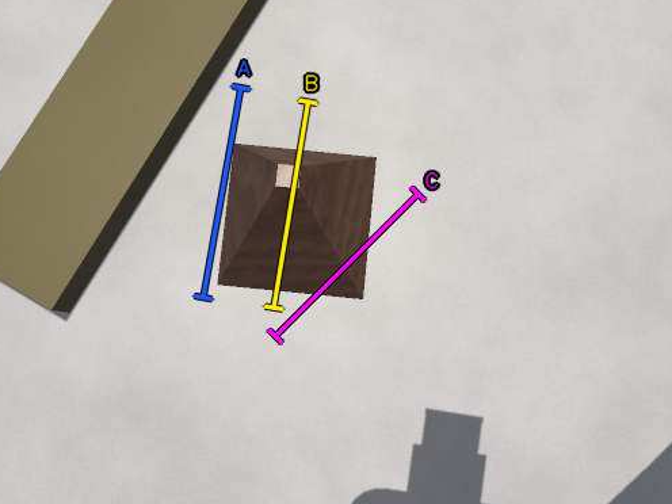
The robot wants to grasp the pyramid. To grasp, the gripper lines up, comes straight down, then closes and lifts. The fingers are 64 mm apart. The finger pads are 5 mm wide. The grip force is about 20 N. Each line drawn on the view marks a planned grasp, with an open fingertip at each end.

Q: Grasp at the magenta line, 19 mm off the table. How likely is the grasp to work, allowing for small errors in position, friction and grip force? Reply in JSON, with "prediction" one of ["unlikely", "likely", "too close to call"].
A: {"prediction": "unlikely"}
